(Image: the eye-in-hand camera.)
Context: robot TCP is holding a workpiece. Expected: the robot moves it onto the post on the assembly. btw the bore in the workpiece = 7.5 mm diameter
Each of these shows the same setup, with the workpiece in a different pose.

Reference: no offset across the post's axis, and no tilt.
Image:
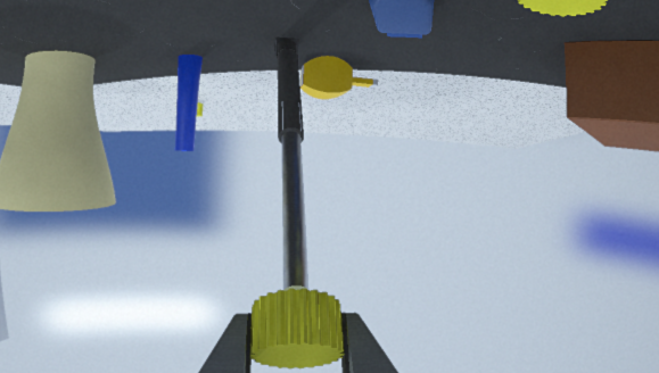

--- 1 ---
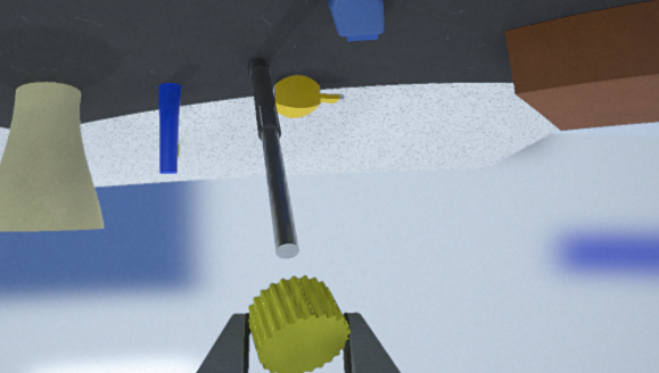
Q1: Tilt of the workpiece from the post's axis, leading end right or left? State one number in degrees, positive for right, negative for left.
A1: -11.0

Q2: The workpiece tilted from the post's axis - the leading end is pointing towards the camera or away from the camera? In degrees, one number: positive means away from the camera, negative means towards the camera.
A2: 11.0

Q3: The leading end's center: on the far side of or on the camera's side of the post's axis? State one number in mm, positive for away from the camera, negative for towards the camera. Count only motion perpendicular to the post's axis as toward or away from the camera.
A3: 1.1
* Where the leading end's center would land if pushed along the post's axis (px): [282, 254]
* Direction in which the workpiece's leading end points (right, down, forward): [-0.24, -0.54, 0.81]

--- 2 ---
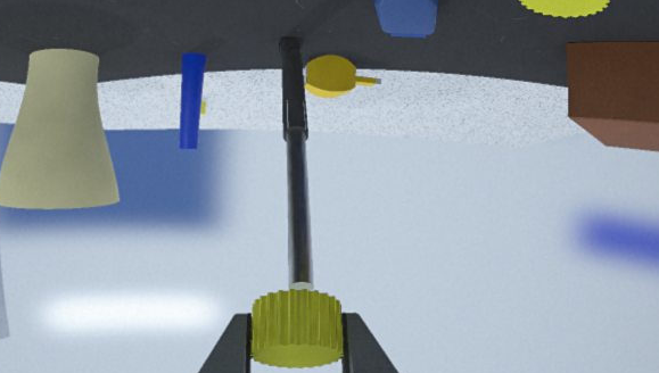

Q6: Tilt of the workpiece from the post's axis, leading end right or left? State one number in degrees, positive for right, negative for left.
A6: 0.9

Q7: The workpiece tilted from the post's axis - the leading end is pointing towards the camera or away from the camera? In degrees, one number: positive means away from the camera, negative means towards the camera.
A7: -0.6

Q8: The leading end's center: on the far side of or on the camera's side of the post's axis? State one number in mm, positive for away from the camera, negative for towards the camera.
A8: -0.8
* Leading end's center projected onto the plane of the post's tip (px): [296, 286]
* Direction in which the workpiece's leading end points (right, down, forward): [0.04, -0.82, 0.58]

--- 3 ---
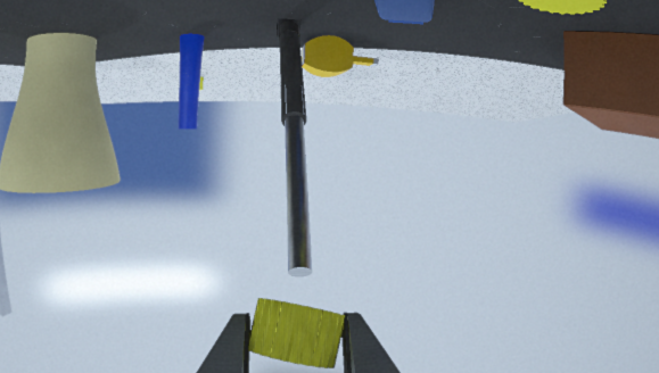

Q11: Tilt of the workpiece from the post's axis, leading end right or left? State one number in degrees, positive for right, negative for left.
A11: 13.5

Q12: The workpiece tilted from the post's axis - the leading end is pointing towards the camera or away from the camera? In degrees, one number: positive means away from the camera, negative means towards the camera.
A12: -15.4

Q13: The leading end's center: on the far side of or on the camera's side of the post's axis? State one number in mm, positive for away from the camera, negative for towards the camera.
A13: -5.2
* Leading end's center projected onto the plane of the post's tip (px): [300, 264]
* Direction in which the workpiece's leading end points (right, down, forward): [0.22, -0.94, 0.25]

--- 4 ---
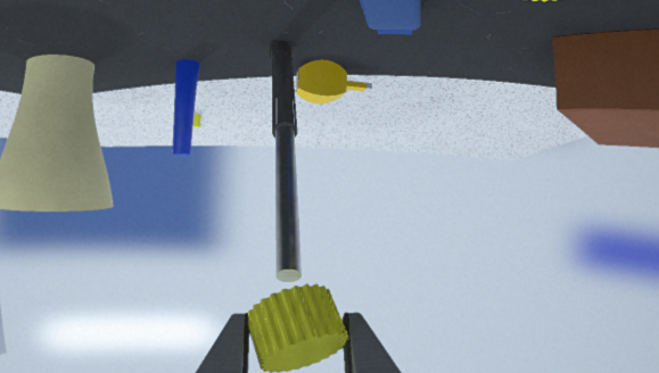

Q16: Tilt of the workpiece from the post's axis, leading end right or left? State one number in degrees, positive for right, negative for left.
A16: -16.5

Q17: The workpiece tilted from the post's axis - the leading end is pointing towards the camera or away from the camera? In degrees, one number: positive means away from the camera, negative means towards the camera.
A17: -1.2

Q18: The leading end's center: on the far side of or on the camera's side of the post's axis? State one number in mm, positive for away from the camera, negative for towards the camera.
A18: 2.9
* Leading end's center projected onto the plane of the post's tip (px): [288, 281]
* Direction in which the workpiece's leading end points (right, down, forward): [-0.27, -0.75, 0.60]

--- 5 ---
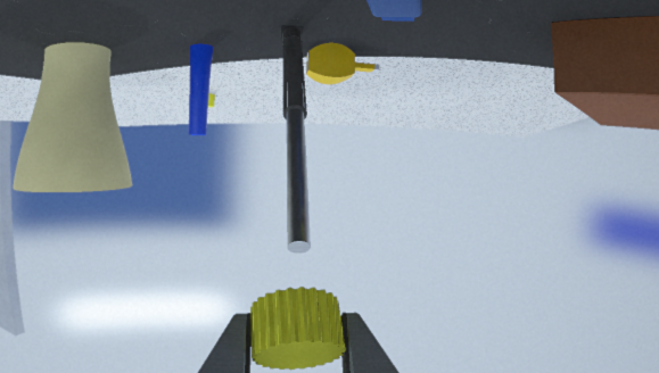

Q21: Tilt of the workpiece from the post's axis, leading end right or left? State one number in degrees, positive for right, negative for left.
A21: -4.2

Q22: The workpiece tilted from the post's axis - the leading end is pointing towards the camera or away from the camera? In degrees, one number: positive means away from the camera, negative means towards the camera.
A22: 2.2

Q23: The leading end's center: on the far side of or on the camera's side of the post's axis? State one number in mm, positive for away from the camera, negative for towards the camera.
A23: -3.3
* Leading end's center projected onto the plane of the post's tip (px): [294, 241]
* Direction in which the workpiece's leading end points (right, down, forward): [-0.04, -0.79, 0.61]

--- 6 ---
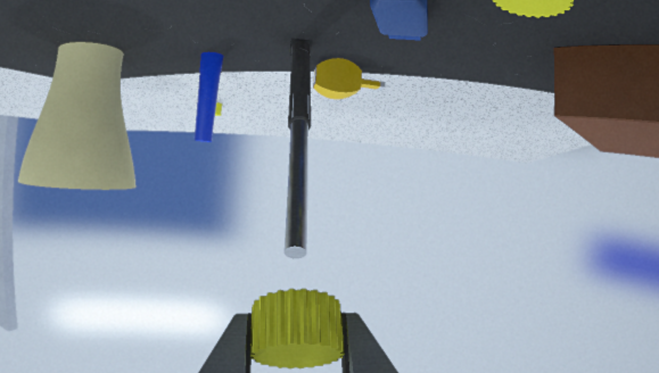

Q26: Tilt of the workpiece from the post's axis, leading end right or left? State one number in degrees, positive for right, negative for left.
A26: -3.3

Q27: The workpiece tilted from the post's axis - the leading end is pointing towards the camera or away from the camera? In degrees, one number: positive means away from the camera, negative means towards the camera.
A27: -1.4

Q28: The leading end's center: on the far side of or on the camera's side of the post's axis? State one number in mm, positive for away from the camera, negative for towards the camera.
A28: -6.3
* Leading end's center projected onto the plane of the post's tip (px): [298, 241]
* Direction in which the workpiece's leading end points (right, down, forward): [0.02, -0.81, 0.59]

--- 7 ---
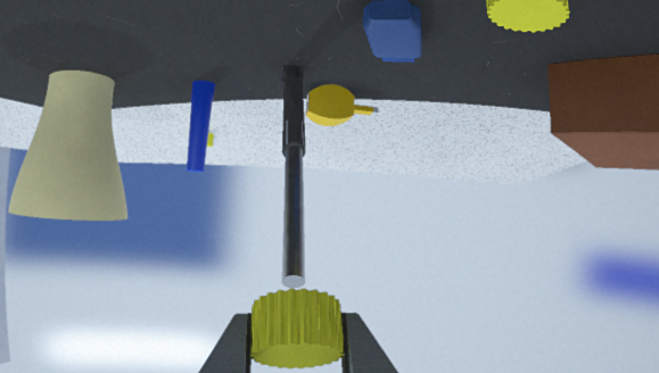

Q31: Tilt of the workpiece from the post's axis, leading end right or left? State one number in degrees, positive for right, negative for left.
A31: -1.6

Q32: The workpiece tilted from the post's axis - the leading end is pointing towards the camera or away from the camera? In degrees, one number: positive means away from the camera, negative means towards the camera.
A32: -5.8

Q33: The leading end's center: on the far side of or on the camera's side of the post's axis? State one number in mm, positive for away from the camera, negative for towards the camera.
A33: -6.3
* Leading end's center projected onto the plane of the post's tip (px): [296, 270]
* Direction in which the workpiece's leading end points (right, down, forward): [0.02, -0.81, 0.59]
